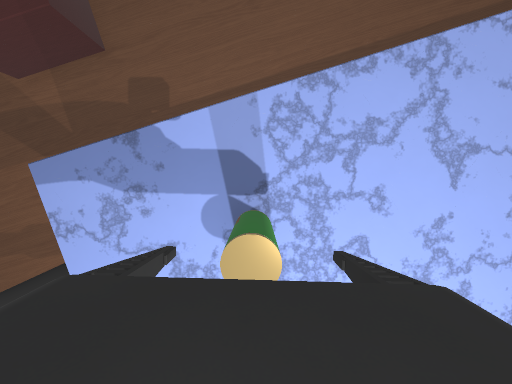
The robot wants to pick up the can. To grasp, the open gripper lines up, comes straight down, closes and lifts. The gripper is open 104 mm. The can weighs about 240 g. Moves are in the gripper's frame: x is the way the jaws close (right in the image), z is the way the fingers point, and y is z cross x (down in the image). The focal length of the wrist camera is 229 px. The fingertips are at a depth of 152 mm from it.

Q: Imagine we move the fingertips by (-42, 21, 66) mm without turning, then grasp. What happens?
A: A finger hits the can on the way in.

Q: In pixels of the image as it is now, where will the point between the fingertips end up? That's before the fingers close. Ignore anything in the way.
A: (210, 249)
